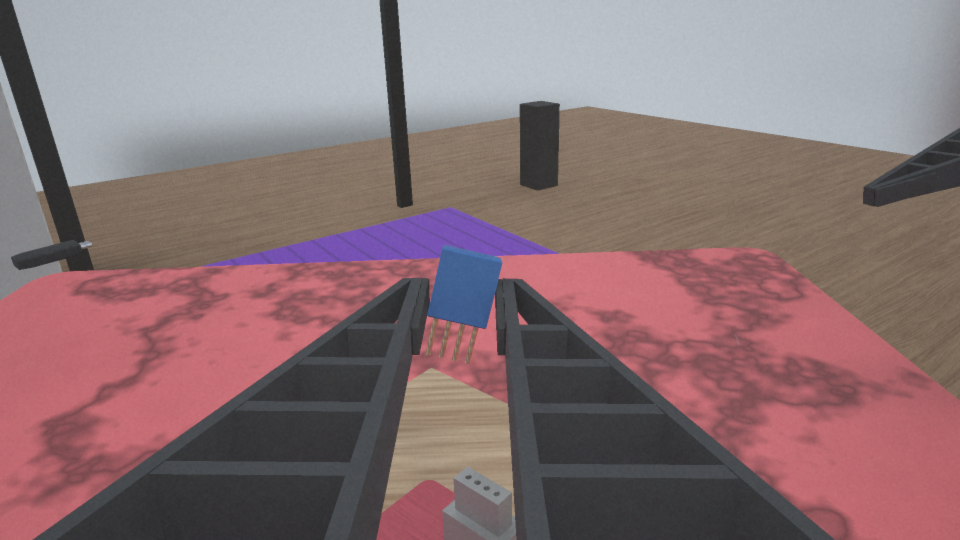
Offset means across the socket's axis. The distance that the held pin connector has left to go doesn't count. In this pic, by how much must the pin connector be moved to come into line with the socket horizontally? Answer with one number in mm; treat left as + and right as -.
-6 mm
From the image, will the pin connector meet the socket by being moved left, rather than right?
No
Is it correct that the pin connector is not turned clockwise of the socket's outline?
Yes
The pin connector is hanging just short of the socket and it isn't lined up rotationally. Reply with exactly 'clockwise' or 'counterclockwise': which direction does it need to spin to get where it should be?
clockwise
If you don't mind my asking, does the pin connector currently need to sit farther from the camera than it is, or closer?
closer
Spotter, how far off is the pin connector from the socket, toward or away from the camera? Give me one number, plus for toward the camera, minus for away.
-1 mm
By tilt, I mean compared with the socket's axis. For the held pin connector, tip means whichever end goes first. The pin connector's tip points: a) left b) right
a
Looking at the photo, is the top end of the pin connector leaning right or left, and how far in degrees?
Right, 15°
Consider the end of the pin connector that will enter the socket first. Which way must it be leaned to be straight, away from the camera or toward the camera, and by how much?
Away from the camera, 10°
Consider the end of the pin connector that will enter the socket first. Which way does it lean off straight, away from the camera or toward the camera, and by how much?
Toward the camera, 10°
